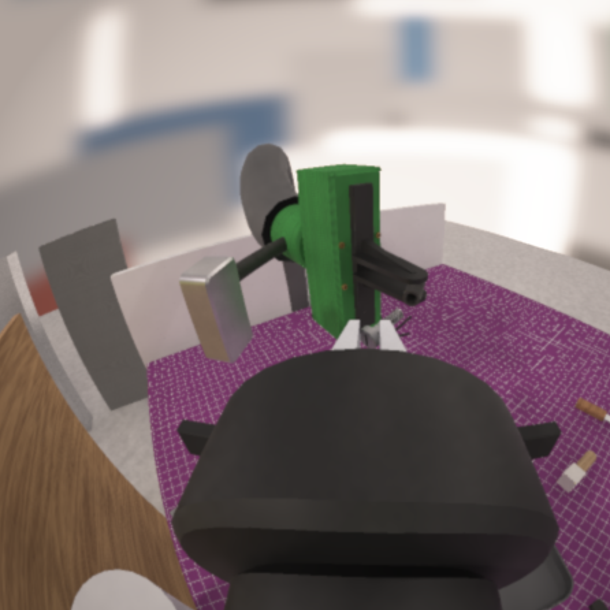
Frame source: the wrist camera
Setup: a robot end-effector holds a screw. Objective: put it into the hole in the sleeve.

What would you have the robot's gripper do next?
Tilt the screw's tail end 22.5° to the right and 17.6° nearer to the camera, pivoting on its tip. Move the screw 0.003 m to the right and 0.006 m further from the camera. Then slide it straight in.
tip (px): [399, 313]
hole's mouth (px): [411, 298]
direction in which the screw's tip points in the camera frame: [0.68, -0.51, 0.53]
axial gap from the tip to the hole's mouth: 0.027 m
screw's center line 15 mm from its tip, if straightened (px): [392, 329]
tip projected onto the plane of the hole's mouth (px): [409, 289]
